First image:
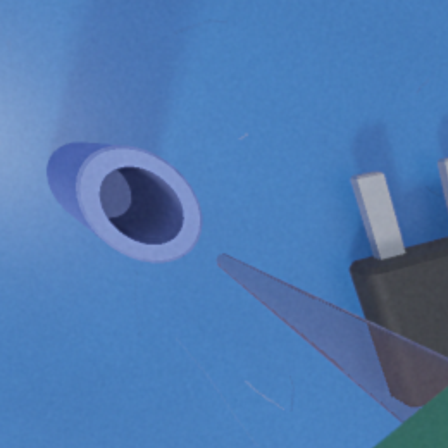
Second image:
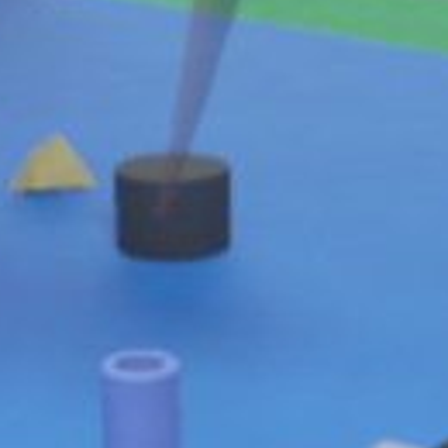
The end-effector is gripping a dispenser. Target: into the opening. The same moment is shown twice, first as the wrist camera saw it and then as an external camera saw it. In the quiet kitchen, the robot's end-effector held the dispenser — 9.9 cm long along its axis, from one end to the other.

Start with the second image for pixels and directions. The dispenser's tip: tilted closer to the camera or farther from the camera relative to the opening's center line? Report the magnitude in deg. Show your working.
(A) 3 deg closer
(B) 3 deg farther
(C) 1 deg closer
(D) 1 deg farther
If it were straight, the dispenser would be seen about 74° from end-on
It's seen about 73° from end-on
Its back end leans 74 - 73 = 1° closer to the camera, so its tip points farther from the camera
Answer: D

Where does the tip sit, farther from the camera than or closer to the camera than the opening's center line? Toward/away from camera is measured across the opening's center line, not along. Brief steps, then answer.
Tip at (161, 216), opening at (140, 363)
Gap along the axis ≈ 28.3 mm
Pushed straight in, it lands at (164, 364)
Its miss has a component of 2.2 px closer to the camera
Scale that way ≈ 1.89 px/mm
Offset = 2.2 / 1.89 = 1.2 mm
Answer: Closer

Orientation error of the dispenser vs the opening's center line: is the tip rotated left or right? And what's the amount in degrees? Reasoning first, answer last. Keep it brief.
Tip at (161, 216)
30 mm back along its center line: (201, 57)
If it were straight, that would be at (157, 51)
The difference has a component of 43.7 px right
At about 5.72 px/mm, that's 43.7 / 5.72 = 7.6 mm
Its back end leans asin(7.6 / 30) = 15° that way, so its tip points left
Answer: Left, 15 deg
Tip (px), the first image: (224, 261)
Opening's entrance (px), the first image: (143, 206)
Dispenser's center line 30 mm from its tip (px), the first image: (377, 360)
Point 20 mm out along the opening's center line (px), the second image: (137, 259)
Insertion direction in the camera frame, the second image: [0.01, 0.96, 0.27]
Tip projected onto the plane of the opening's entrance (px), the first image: (173, 236)

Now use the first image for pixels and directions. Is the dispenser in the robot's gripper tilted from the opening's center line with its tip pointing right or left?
Left

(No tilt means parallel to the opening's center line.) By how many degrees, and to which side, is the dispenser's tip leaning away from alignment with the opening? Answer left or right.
9 degrees, left

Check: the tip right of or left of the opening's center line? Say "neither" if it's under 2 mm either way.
Right

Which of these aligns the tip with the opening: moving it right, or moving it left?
Left
